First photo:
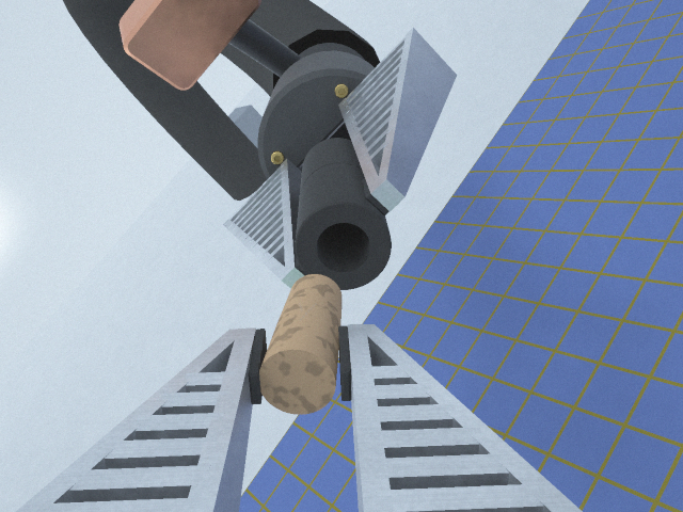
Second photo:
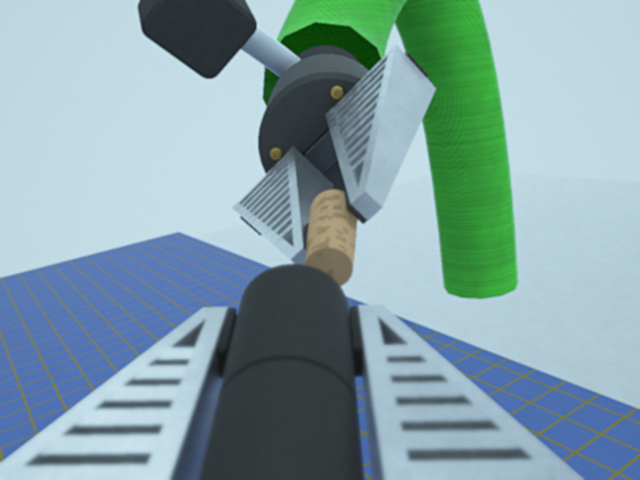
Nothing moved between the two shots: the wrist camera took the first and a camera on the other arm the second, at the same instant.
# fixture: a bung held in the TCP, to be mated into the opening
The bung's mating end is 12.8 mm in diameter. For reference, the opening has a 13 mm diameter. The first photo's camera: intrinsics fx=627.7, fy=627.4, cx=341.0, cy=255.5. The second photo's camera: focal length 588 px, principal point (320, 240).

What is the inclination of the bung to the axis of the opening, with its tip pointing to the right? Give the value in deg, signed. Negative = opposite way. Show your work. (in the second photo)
Tip at (328, 268)
30 mm back along its center line: (334, 213)
If it were straight, that would be at (327, 220)
The difference has a component of 6.8 px to the right
At about 3.51 px/mm, that's 6.8 / 3.51 = 1.9 mm
Its rear end leans asin(1.9 / 30) = 4° that way, so its tip points to the left
Final answer: -4

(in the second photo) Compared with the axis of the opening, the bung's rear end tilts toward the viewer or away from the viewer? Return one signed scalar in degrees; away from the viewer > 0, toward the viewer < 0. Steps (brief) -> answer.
Tip at (328, 268)
30 mm back along its center line: (334, 213)
If it were straight, that would be at (327, 220)
The difference has a component of 7.4 px toward the viewer
At about 3.26 px/mm, that's 7.4 / 3.26 = 2.3 mm
Its rear end leans asin(2.3 / 30) = 4° that way, so its tip points away from the viewer
Final answer: -4

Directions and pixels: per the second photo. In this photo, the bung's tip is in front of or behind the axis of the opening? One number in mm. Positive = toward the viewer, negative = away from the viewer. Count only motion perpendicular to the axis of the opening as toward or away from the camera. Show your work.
The second photo: tip at (328, 268), opening at (294, 311)
The first photo: tip at (316, 297), opening at (343, 247)
Let g be the gap along the axis, d the offset away from the second photo's camera, and s the offset to the right in the second photo
s ≈ 7.7 mm
In the second photo it looks 10.7 mm out along the axis: 0.52 g - 0.85 d + 0.05 s = 10.7
In the first photo it looks 10.4 mm out along the axis: 0.4 g + 0.67 d + 0.62 s = 10.4
Solving: g = 17.0 mm, d = -1.7 mm
Final answer: 1.7

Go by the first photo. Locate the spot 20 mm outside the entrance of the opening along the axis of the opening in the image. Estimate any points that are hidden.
(346, 285)

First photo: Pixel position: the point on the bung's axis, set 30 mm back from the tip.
(297, 378)

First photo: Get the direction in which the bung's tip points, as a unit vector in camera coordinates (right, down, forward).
[0.07, -0.41, 0.91]

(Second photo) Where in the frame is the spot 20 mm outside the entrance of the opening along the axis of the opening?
(297, 268)

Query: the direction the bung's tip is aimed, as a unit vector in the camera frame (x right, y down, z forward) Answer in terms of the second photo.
[-0.06, 0.48, -0.88]

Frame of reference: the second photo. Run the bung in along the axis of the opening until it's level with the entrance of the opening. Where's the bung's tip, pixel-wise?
(330, 304)

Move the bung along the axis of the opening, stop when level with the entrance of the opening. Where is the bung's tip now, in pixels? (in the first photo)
(316, 264)

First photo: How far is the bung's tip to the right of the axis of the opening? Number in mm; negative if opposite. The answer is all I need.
-6.6

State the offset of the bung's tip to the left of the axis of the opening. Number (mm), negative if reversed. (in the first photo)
6.6
